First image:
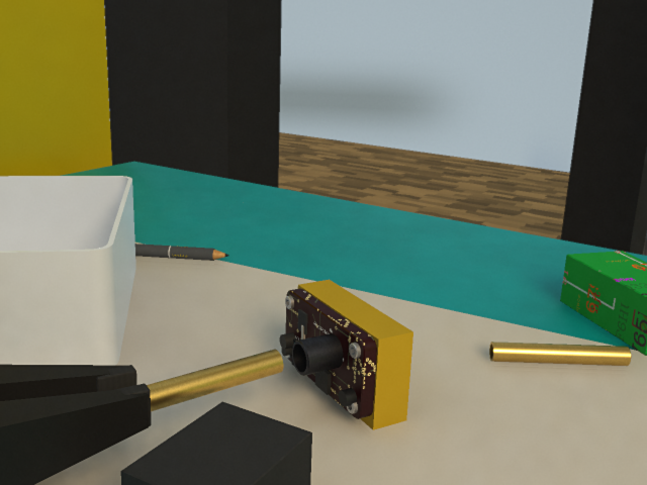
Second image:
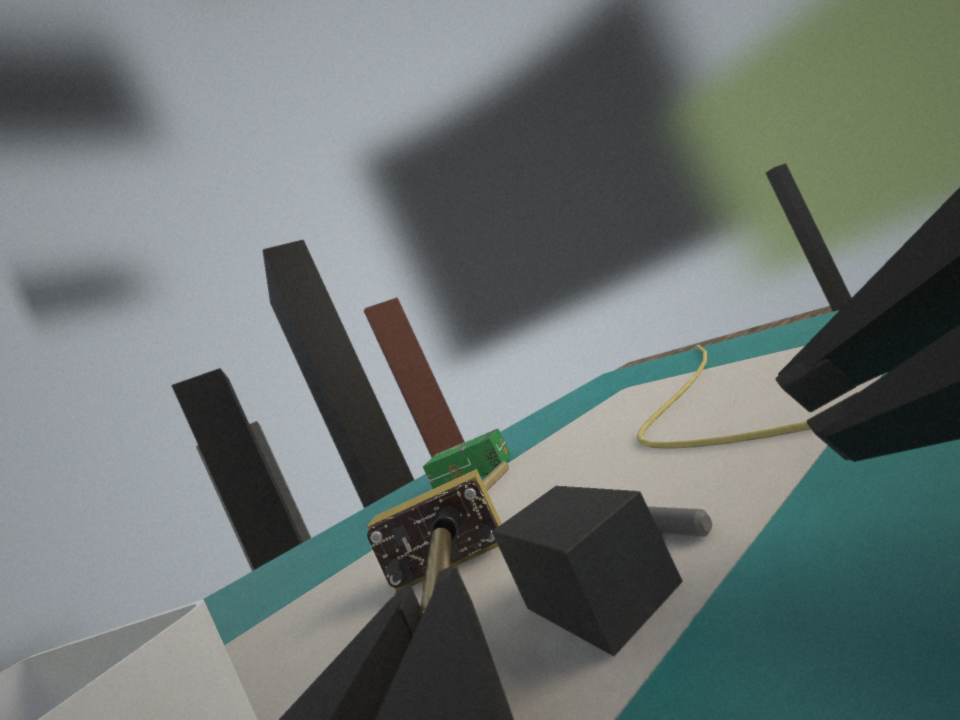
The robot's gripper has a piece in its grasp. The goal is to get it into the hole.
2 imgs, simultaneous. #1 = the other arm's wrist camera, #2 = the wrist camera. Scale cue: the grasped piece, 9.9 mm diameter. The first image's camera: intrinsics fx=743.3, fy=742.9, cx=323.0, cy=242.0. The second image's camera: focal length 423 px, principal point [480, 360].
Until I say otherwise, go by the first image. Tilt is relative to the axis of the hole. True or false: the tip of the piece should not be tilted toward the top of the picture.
True
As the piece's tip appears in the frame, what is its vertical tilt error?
Tip tilted up
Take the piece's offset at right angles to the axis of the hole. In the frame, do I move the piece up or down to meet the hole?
down
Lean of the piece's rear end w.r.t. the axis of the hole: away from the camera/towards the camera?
Towards
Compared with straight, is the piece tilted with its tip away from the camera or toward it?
It's tilted with its tip away from the camera.
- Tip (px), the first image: [277, 360]
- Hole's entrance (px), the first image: [299, 358]
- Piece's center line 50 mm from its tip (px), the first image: [162, 394]
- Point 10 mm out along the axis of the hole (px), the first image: [278, 362]
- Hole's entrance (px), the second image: [444, 531]
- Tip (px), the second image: [440, 538]
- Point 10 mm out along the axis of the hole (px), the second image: [442, 539]
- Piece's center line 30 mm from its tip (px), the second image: [438, 566]
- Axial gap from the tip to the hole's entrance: 10.5 mm
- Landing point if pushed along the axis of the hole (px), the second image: [443, 529]
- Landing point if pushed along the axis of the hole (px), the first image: [299, 356]
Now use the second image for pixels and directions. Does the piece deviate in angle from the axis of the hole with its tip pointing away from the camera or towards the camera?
Away
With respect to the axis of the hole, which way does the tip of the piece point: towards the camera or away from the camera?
Away
